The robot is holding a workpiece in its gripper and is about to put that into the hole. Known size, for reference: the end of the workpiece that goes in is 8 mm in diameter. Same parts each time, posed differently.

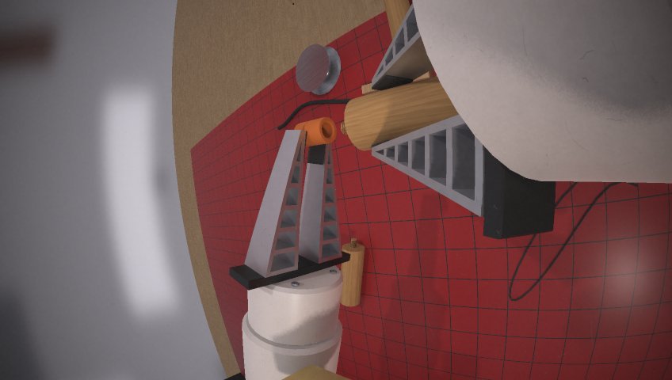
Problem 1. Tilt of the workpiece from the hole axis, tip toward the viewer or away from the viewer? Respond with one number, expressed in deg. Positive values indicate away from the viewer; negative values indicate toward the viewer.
-1

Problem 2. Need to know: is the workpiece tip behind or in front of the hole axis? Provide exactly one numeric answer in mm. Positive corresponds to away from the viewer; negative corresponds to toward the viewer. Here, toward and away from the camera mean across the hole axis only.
+2.0

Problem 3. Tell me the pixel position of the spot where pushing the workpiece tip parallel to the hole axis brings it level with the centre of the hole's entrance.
(330, 130)

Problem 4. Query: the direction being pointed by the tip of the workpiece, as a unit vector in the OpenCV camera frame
[-0.76, 0.06, 0.64]

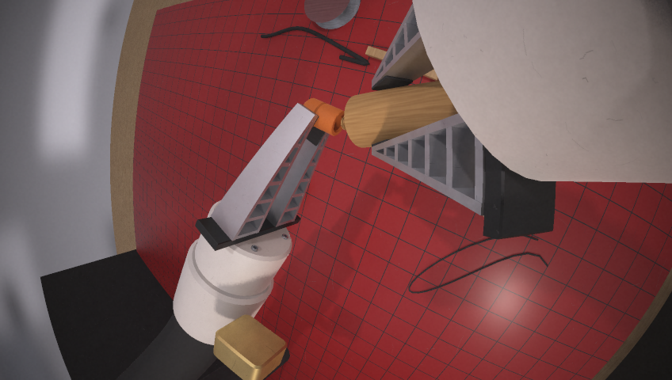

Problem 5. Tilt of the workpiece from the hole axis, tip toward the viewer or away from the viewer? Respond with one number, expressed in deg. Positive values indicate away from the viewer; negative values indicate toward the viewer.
+19

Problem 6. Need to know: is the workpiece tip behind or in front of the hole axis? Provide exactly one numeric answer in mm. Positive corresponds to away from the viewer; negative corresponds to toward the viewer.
+0.9

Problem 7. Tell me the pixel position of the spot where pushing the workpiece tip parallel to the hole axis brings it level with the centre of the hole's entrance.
(341, 121)

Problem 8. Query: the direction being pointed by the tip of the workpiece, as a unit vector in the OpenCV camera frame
[-0.76, -0.03, 0.64]

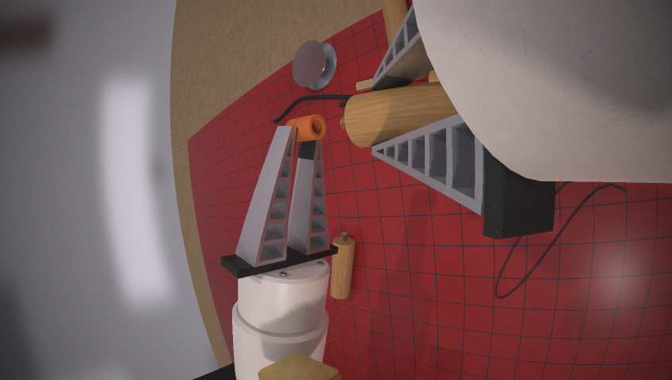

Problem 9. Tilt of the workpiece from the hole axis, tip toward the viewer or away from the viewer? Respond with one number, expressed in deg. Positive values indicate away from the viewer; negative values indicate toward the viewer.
0

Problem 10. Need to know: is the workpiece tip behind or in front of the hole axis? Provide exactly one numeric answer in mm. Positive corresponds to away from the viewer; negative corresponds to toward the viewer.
+1.4

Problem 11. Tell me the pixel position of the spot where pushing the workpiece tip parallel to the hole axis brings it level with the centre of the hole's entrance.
(319, 127)

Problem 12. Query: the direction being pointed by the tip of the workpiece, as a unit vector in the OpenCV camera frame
[-0.77, -0.03, 0.63]

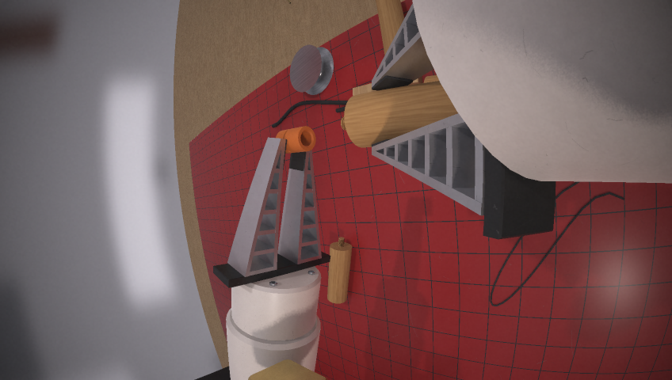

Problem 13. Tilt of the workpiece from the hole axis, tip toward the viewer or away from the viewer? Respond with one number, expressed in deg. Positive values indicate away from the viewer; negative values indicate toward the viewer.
0

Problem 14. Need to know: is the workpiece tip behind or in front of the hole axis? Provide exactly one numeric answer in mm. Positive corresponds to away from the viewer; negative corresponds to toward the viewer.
+7.2

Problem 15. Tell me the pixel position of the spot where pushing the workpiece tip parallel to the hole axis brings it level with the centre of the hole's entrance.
(313, 128)

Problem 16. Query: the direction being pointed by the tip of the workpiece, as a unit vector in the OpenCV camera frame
[-0.76, -0.03, 0.64]

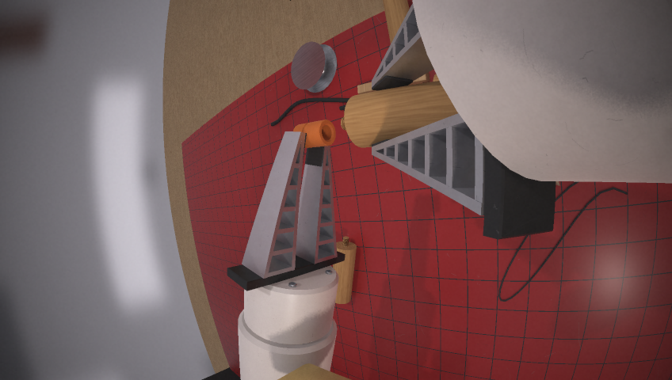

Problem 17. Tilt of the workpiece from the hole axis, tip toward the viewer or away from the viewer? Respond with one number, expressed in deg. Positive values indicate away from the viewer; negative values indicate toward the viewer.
+2

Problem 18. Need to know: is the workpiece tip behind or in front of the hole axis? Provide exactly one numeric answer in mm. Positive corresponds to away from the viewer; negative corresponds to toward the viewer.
+2.1

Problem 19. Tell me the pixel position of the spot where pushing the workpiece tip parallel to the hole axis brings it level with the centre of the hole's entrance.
(329, 125)

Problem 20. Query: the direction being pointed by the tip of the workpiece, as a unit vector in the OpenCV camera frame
[-0.76, -0.03, 0.64]

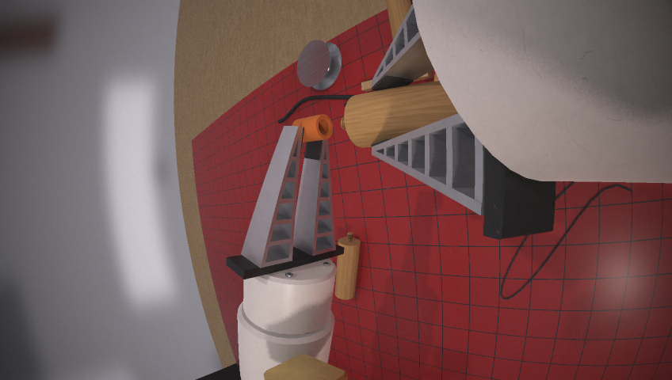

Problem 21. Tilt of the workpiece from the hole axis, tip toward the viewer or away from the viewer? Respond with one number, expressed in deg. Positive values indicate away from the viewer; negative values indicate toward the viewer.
0

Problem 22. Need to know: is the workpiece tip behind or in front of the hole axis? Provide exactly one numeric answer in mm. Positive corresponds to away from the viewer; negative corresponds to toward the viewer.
0.0

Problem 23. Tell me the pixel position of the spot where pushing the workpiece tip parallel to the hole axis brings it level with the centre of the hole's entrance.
(324, 126)

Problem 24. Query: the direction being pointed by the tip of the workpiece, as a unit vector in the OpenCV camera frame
[-0.76, -0.03, 0.64]

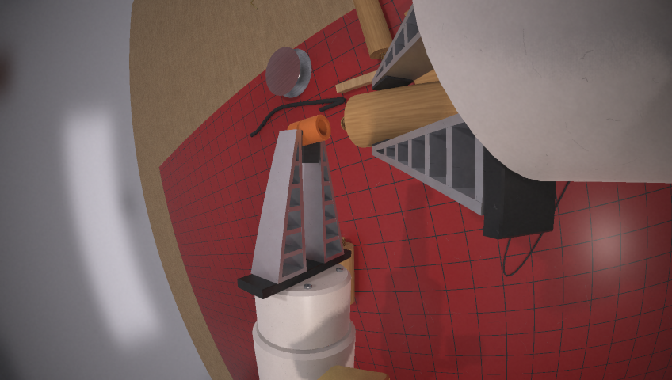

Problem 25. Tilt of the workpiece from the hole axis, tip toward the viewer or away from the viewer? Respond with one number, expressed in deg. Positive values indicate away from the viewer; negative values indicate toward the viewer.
+9

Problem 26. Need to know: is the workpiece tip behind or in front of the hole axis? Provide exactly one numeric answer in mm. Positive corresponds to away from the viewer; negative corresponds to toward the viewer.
+2.9

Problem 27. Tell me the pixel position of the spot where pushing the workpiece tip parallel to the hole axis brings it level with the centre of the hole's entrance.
(326, 128)

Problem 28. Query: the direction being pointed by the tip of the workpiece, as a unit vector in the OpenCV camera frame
[-0.76, -0.03, 0.64]

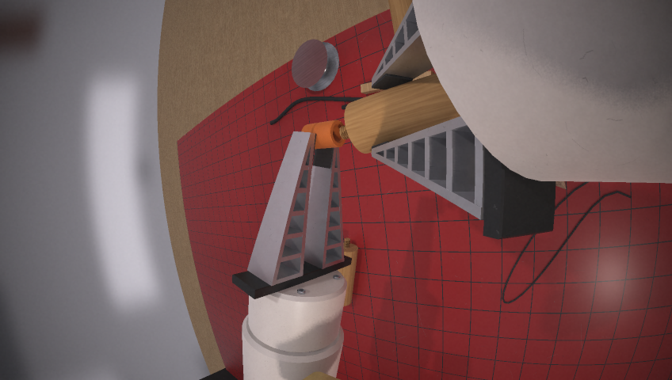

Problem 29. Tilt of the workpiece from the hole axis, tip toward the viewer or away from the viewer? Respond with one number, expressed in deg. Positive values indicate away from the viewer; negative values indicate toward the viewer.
-2

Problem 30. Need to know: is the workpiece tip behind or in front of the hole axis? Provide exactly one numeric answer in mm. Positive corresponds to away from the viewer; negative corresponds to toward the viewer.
+0.5

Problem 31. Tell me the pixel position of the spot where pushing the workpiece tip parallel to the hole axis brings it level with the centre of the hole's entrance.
(339, 133)

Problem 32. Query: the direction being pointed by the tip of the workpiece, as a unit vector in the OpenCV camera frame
[-0.79, 0.15, 0.59]
